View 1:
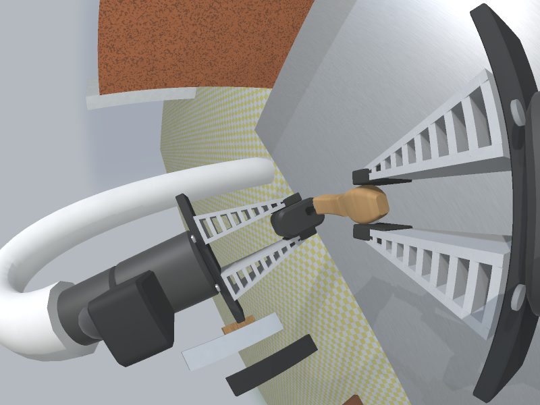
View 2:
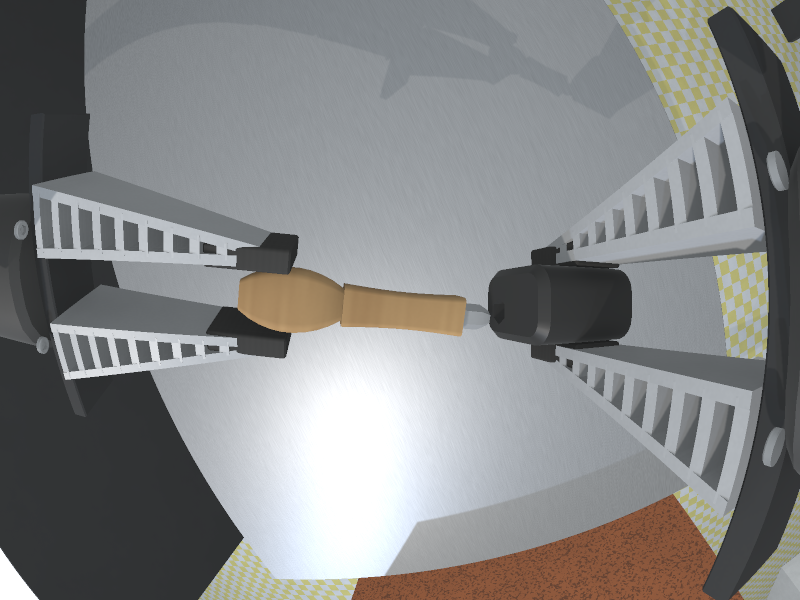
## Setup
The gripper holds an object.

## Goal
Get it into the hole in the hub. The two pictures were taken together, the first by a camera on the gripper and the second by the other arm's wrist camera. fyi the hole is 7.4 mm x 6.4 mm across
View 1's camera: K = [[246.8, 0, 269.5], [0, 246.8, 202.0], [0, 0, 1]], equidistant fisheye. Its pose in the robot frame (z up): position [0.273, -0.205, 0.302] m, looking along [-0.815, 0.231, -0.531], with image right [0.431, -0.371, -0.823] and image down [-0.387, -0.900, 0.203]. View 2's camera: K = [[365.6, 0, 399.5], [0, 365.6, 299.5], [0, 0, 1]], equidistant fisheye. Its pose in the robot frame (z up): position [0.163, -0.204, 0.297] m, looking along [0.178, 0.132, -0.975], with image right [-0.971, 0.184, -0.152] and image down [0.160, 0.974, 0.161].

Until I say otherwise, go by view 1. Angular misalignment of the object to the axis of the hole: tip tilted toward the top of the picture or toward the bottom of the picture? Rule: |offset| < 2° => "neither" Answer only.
up
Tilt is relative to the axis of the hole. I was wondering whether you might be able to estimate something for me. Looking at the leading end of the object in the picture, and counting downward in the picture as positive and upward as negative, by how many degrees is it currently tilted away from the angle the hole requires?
-5°
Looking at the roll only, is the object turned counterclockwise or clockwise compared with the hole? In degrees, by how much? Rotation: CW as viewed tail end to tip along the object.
clockwise, 6°
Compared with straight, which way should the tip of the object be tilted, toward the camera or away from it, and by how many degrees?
Away from the camera, 2°
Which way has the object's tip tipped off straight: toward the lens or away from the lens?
Toward the lens, by 2°.
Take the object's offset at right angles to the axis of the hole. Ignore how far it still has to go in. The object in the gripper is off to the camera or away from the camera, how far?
Away from the camera, 4 mm.
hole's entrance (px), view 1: (310, 210)
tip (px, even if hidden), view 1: (316, 204)
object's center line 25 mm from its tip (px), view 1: (334, 204)
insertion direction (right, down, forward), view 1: [-0.18, 0.09, 0.98]
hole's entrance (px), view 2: (498, 310)
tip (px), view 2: (487, 318)
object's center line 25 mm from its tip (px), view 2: (401, 309)
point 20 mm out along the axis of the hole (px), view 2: (428, 311)
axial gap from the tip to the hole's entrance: 1 mm
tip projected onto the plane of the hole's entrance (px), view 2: (490, 317)
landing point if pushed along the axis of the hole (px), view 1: (315, 204)
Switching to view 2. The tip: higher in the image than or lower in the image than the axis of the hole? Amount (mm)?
lower, 2 mm
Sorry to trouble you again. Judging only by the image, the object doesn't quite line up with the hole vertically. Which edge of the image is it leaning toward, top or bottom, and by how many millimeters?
Bottom, 2 mm
